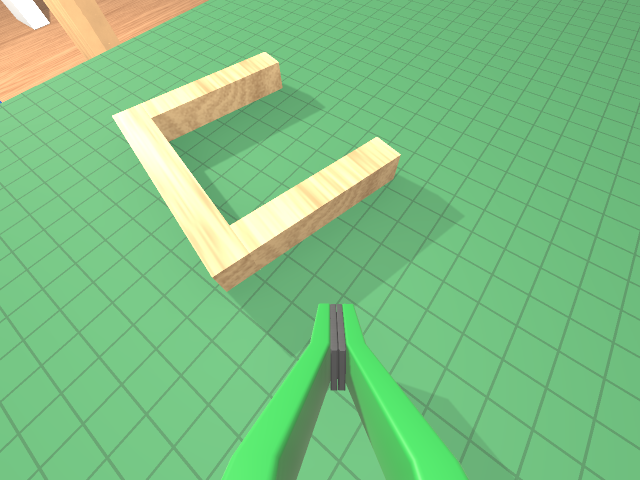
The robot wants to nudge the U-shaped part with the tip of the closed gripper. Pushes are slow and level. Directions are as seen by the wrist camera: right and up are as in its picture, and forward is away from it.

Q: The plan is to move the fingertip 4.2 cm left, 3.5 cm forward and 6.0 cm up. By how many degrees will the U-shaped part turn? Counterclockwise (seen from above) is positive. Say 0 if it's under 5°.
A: 0

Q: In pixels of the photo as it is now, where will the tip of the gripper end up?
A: (258, 197)

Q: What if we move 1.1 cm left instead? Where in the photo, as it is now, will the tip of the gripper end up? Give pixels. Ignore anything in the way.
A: (310, 320)

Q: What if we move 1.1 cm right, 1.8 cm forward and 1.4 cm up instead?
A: (356, 282)

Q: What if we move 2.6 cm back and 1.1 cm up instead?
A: (340, 310)

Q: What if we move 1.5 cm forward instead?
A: (334, 311)

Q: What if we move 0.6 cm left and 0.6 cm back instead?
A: (322, 325)

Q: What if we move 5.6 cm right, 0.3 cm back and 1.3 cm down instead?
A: (465, 353)
